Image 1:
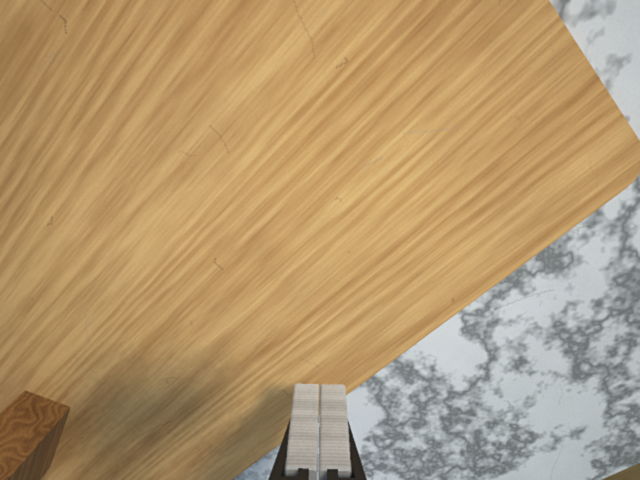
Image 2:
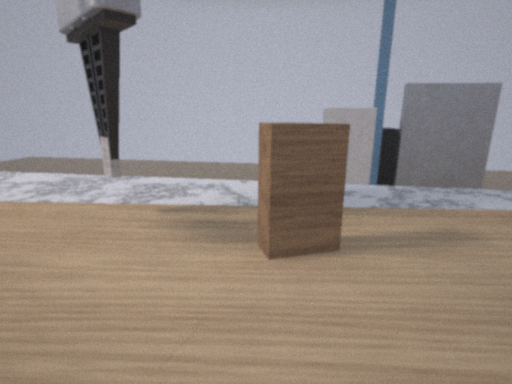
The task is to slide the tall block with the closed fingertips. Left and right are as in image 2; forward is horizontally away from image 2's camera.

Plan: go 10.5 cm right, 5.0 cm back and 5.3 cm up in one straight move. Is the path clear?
Yes
